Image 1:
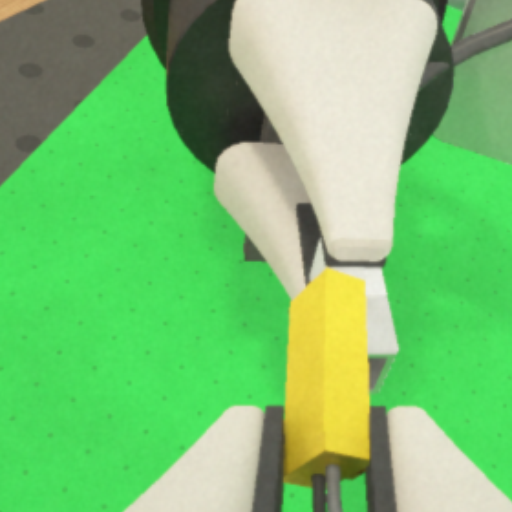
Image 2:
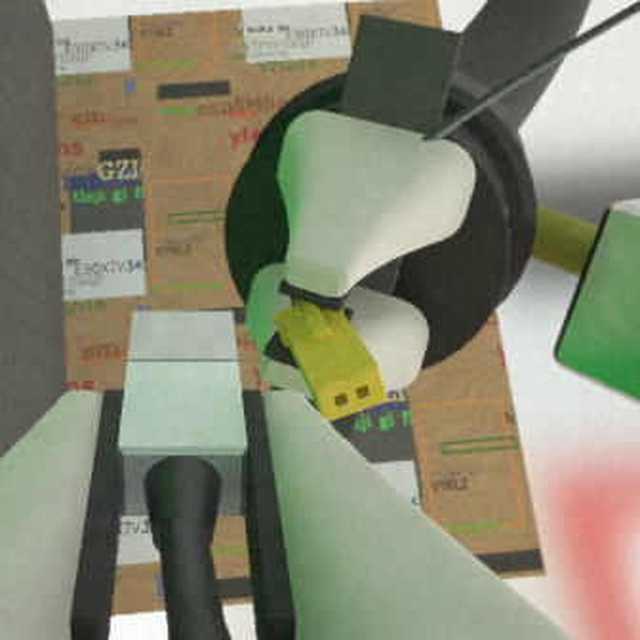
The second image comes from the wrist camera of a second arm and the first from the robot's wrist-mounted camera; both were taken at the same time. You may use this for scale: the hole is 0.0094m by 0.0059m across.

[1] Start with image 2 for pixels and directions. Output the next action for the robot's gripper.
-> Swing the grasped part's back end 6° right and 6° closer to the camera, pivoting on its tip. Roll it 19° counterclockwise, as seen from its back end. Shift the grasped part 20.0 mm left and 13.5 mm closer to the camera. Then slide it straight in.
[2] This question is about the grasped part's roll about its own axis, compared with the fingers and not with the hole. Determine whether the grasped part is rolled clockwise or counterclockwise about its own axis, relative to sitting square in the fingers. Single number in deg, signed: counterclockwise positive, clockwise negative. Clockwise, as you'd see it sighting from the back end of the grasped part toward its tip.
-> -29
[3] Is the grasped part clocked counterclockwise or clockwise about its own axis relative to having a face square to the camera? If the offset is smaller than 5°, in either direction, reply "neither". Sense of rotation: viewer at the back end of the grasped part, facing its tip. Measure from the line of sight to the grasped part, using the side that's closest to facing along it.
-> counterclockwise
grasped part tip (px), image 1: [327, 289]
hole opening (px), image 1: [361, 374]
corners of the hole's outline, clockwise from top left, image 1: [348, 357], [388, 357], [373, 390], [335, 391]
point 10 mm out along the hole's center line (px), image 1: [372, 437]
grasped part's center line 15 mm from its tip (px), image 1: [325, 404]
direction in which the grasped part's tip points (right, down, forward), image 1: [-0.01, -0.78, 0.62]
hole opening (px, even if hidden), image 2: [182, 339]
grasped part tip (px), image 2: [352, 396]
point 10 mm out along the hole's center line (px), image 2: [182, 296]
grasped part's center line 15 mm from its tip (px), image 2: [321, 341]
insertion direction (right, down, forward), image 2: [0.00, 0.39, -0.92]
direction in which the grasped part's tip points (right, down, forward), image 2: [0.09, 0.28, -0.96]
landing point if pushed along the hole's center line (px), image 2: [353, 401]
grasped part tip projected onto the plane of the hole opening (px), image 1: [326, 282]
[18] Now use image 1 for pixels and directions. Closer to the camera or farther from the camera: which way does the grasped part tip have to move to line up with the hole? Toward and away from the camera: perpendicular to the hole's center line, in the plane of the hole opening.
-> farther
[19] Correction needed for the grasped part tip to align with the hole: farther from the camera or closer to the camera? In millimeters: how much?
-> 24.0 mm farther
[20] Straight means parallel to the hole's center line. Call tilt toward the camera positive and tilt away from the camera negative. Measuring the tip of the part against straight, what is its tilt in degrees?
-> +3°
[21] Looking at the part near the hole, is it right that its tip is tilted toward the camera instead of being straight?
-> Yes
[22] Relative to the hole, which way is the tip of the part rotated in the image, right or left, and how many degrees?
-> Right, 8 degrees
